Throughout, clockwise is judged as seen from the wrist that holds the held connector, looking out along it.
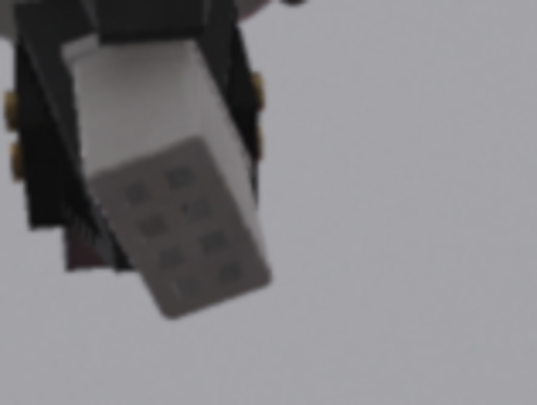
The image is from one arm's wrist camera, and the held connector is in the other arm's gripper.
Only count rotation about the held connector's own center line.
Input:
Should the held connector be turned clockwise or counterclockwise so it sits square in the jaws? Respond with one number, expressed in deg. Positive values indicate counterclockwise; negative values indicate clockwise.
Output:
19
